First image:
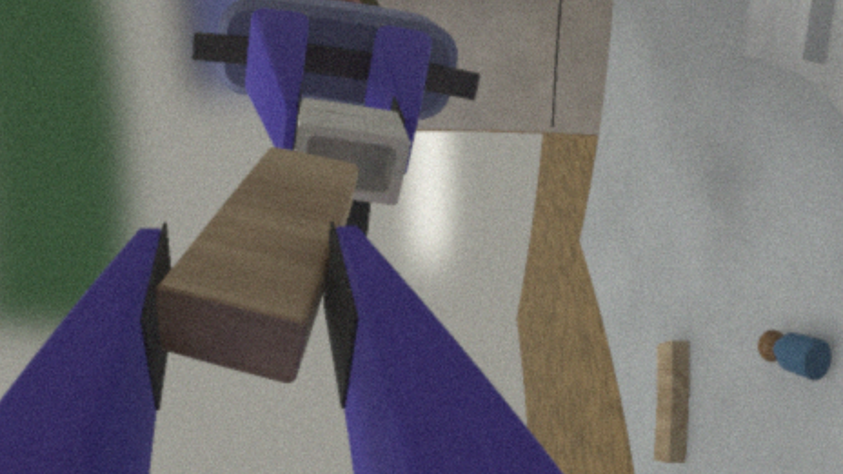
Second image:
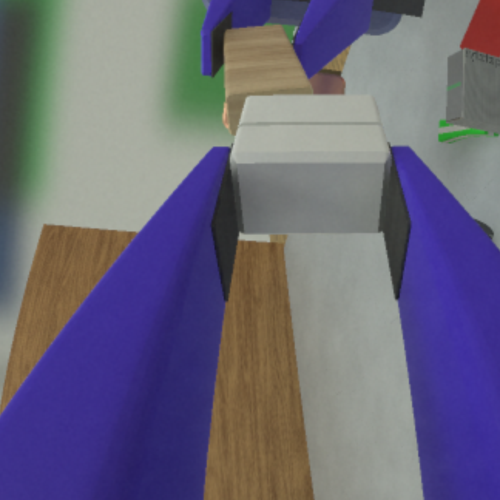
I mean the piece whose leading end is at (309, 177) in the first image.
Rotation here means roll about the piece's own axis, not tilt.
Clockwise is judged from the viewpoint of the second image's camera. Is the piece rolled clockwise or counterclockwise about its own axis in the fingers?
Counterclockwise

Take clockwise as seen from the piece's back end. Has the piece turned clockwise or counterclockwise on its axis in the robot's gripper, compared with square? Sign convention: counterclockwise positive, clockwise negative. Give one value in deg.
-6.5

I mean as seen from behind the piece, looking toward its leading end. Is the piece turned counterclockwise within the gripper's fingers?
No
